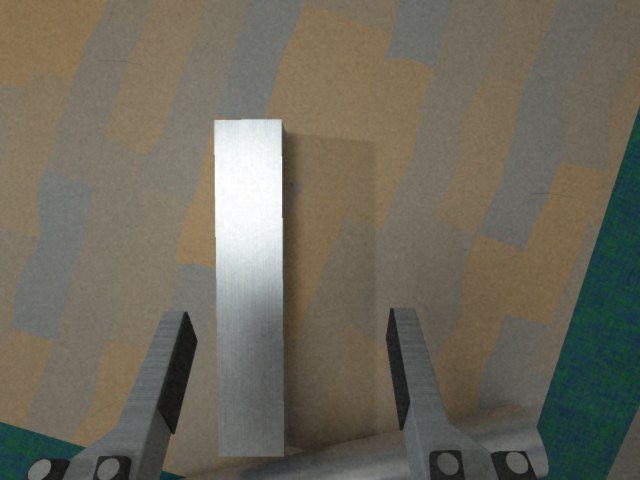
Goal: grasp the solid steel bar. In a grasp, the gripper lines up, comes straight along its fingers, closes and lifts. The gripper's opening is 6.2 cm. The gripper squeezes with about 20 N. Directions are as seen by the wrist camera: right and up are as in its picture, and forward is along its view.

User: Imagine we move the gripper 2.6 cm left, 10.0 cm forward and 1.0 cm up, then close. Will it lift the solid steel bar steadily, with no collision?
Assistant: Yes.

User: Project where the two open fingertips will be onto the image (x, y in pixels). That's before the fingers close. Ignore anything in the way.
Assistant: (201, 271) and (312, 269)

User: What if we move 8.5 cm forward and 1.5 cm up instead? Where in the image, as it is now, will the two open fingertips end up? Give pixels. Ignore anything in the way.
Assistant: (242, 263) and (361, 261)

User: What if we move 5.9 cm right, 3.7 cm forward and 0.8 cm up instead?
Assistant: (366, 287) and (518, 285)
